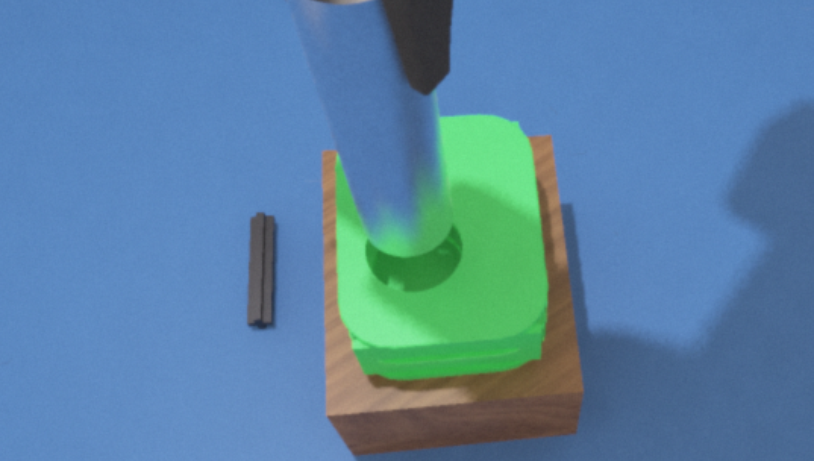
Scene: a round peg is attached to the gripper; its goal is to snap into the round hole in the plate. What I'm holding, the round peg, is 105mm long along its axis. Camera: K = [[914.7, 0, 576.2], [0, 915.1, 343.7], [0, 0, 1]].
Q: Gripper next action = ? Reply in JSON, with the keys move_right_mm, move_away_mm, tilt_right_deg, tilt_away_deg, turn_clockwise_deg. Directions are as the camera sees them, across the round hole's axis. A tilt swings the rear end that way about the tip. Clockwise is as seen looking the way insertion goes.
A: {"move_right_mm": -0.4, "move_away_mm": 0.2, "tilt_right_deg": 0, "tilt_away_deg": 0, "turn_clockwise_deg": 0}
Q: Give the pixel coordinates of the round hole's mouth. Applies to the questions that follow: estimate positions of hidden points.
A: (414, 248)
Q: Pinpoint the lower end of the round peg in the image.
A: (407, 216)
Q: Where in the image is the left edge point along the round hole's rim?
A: (366, 258)
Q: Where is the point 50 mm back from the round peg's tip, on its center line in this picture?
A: (383, 116)
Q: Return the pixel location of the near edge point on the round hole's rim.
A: (424, 290)
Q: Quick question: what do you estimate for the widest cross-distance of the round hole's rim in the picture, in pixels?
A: 98 px
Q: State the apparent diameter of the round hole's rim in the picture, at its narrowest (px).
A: 85 px
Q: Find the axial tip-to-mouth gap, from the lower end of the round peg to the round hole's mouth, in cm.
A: 2.10 cm
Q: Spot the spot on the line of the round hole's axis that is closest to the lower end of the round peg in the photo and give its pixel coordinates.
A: (406, 215)
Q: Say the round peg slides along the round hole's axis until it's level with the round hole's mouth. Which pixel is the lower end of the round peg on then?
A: (415, 248)
